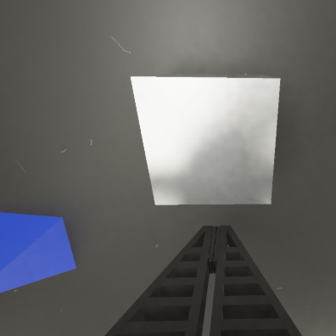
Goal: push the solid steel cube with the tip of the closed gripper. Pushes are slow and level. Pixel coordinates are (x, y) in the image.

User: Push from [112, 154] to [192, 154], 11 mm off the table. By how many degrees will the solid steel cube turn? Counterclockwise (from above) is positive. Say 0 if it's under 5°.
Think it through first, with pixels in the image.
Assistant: In the image, it goes mostly right.
The center of mass is at [215, 132]. Projected to the push's height, it's at [217, 126].
The push's line passes below the center of mass.
Pushing right, below the center of mass, turns it counterclockwise.
Answer: 31
